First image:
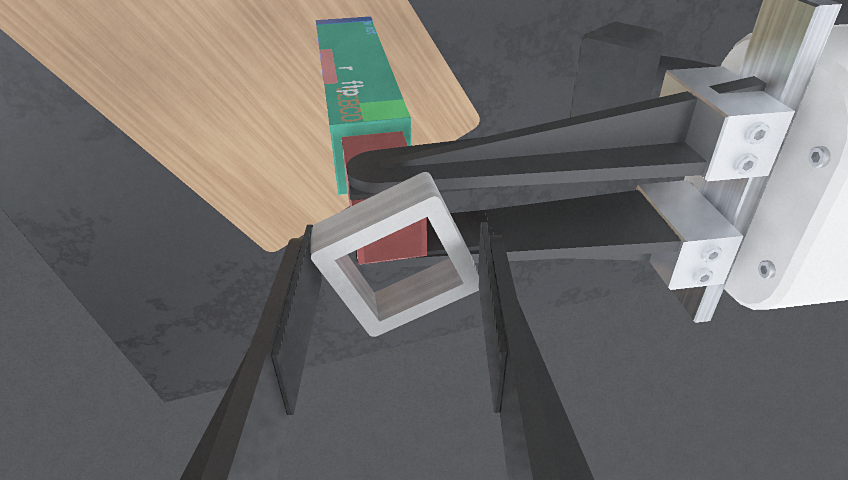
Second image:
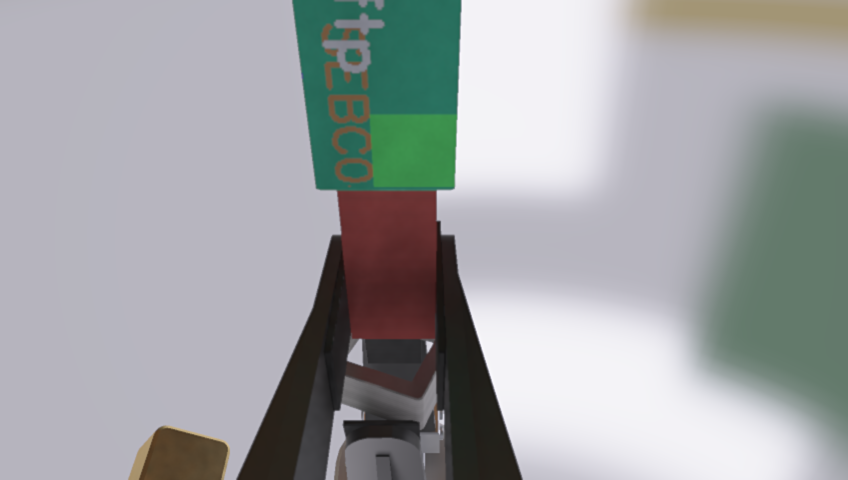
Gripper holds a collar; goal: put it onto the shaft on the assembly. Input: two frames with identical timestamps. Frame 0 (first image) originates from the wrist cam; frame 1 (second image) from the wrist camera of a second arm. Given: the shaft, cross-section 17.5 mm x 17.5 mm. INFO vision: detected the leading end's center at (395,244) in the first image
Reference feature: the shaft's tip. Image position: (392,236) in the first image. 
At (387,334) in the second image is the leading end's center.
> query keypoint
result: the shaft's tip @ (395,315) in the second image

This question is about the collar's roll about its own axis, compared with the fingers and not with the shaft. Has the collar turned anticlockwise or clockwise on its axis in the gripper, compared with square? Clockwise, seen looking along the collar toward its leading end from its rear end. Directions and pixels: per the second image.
Anticlockwise
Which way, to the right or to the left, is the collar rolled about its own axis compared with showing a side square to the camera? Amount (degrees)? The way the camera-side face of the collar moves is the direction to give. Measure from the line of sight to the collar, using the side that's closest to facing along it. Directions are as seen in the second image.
28 degrees left
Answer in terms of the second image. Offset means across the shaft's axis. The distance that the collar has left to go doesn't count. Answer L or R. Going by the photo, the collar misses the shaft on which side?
L
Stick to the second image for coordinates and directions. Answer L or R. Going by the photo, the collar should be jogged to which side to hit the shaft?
R
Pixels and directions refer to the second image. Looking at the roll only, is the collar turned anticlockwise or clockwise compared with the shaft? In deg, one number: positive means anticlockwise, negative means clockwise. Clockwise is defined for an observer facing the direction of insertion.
23
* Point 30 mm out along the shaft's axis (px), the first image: (413,324)
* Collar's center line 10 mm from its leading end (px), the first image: (401,272)
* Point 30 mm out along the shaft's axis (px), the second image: (398,402)
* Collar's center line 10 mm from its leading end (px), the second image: (389,364)
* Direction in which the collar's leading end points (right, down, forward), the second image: [0.00, -0.82, -0.58]
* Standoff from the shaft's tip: 5.9 mm
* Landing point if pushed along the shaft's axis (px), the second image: (386,315)
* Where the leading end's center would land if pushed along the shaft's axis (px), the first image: (391,229)
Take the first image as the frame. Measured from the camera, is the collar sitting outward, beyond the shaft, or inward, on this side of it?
Inward
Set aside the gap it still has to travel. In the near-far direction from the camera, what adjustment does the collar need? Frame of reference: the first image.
Move it farther from the camera.
